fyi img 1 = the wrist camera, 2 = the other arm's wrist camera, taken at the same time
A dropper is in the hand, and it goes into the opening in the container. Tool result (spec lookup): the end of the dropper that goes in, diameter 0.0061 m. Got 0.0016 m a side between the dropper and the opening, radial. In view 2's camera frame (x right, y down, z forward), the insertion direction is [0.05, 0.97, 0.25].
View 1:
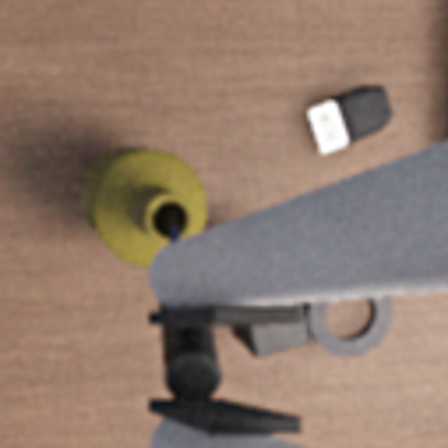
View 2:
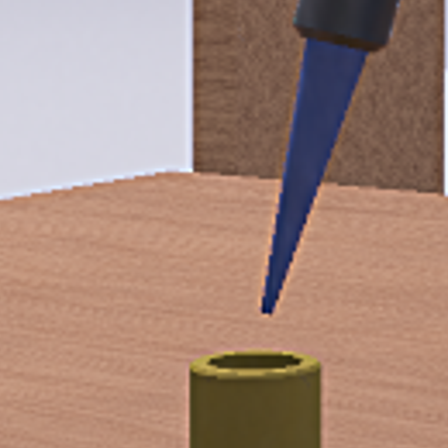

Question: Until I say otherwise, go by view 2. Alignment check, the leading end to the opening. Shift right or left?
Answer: left

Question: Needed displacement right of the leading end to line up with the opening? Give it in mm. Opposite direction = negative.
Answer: -1.1

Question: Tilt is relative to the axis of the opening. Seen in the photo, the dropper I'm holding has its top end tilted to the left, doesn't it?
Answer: No

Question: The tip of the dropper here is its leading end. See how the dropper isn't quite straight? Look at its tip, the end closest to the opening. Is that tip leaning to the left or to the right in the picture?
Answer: Left

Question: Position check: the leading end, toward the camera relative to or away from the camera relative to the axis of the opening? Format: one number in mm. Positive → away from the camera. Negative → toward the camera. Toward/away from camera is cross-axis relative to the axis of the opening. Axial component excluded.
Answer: 1.0

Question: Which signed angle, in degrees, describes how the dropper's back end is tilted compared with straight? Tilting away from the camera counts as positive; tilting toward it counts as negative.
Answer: +6°

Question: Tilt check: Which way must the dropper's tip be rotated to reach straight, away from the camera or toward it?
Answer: The tip must be rotated 6° away from the camera.
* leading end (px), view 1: (173, 228)
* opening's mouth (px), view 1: (170, 219)
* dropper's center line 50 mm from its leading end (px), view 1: (185, 324)
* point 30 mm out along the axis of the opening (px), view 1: (195, 233)
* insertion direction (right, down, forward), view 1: [-0.15, -0.20, 0.97]
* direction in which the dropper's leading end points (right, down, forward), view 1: [-0.02, -0.44, 0.90]
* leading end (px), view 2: (266, 313)
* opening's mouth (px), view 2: (255, 361)
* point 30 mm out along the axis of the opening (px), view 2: (254, 53)
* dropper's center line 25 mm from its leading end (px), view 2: (332, 62)
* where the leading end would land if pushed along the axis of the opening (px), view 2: (266, 359)
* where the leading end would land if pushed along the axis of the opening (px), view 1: (169, 226)

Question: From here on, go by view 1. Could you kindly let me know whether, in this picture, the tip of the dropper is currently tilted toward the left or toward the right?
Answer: The tip is tilted toward the right.

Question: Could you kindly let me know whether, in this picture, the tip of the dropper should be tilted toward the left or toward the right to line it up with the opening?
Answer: The tip should be tilted toward the left.
